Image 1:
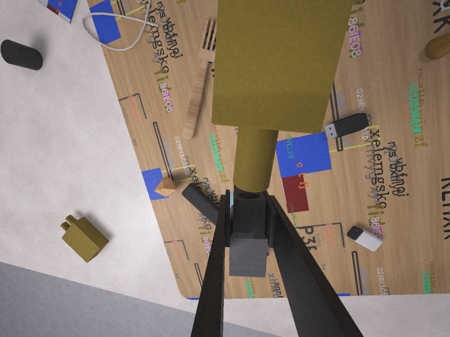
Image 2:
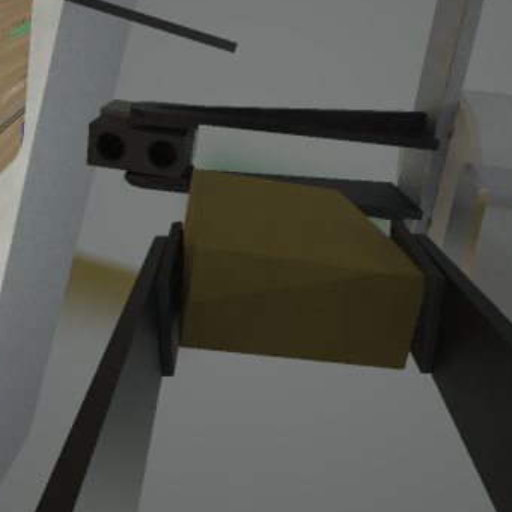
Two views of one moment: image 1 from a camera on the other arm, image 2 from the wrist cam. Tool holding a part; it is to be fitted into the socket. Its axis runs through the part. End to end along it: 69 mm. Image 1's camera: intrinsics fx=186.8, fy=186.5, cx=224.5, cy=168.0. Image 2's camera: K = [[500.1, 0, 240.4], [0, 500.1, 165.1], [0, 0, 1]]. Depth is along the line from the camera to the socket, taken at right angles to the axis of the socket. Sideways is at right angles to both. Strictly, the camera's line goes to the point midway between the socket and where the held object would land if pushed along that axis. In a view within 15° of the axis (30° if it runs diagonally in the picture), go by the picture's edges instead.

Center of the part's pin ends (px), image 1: (249, 173)
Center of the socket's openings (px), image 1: (247, 188)
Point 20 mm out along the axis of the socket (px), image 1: (248, 149)
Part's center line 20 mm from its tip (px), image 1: (259, 100)
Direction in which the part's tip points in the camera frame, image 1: [-0.08, 0.94, 0.33]
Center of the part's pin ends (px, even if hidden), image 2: (253, 195)
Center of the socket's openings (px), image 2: (135, 151)
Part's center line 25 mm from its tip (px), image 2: (266, 222)
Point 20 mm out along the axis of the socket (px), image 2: (120, 169)
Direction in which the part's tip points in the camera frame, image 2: [-0.10, -0.22, 0.97]
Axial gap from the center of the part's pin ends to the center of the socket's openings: 18 mm
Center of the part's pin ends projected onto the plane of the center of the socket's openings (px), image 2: (253, 176)
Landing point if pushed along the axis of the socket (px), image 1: (247, 229)

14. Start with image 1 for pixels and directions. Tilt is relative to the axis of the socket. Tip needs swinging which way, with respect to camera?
Toward the camera.

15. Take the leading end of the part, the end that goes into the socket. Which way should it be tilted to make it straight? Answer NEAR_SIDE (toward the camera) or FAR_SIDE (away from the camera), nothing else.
NEAR_SIDE

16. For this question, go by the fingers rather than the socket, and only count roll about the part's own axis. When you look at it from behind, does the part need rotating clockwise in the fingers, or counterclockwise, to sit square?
counterclockwise

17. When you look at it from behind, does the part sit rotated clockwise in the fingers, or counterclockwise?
clockwise

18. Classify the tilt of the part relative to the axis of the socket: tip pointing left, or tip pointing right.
Left

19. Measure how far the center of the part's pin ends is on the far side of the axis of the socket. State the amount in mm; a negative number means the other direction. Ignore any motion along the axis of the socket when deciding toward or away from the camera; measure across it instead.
-40

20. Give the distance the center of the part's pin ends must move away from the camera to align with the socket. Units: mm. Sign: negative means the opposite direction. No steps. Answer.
40

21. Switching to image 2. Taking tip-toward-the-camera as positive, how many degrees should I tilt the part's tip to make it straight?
6 degrees

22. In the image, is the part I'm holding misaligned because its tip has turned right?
No

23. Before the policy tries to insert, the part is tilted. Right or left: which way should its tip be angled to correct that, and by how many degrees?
Right, 5 degrees
